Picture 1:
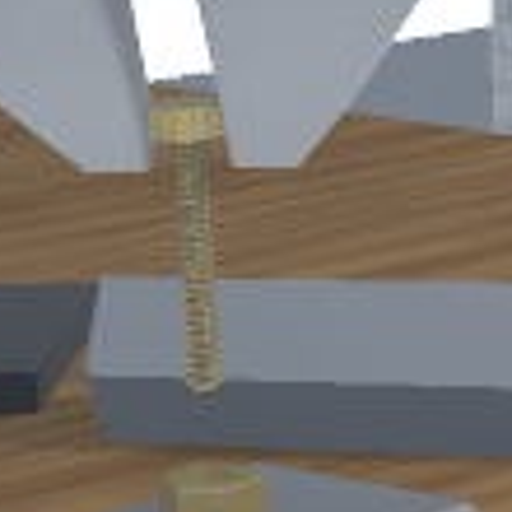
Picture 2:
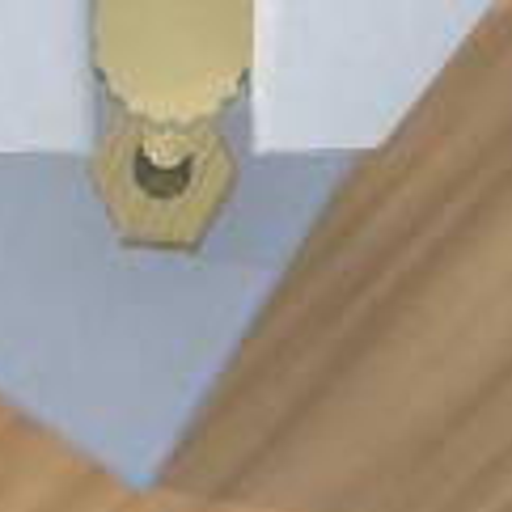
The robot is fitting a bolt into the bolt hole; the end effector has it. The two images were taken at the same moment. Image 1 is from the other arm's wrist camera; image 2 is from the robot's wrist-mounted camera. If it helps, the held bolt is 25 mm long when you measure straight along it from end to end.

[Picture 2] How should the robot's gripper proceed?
It's lined up and straight, so push it straight in.
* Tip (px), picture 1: (205, 384)
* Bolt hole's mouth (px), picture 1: (212, 474)
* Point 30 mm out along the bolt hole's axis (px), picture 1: (196, 140)
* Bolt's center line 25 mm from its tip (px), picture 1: (188, 102)
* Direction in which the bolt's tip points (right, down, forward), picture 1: [0.08, 0.95, 0.30]
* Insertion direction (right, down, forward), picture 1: [0.07, 0.95, 0.30]
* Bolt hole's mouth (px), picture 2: (163, 166)
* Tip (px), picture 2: (166, 140)
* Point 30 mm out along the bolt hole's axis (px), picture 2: (161, 54)
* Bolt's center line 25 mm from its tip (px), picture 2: (172, 29)
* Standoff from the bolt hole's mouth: 8.3 mm
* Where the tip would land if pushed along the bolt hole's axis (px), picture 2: (166, 164)
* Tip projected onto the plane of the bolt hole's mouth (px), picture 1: (209, 474)

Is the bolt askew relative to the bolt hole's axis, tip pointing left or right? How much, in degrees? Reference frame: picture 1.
Right, 1°
